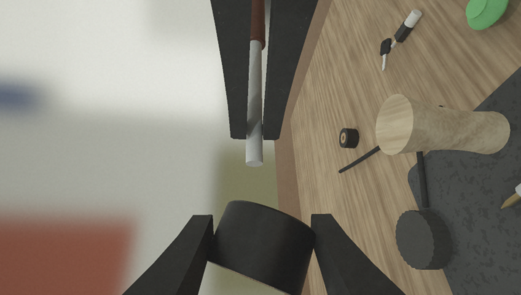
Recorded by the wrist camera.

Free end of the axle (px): (254, 163)
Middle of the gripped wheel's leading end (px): (271, 219)
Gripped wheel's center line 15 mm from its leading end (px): (256, 261)
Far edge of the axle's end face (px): (254, 166)
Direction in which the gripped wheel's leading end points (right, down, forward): [0.35, -0.84, 0.43]
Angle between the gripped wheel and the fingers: 54 degrees
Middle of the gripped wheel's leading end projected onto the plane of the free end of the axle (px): (269, 154)
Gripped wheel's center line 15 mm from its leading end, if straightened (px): (272, 264)
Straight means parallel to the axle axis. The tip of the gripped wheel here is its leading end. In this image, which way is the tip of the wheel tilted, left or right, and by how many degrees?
Right, 21 degrees
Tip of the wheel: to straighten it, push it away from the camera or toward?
Toward
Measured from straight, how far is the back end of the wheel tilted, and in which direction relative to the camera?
3°, toward the camera
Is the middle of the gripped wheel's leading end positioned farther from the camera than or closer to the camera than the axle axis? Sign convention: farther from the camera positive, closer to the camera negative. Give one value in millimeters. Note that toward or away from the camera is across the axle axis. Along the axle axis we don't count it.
-10.1
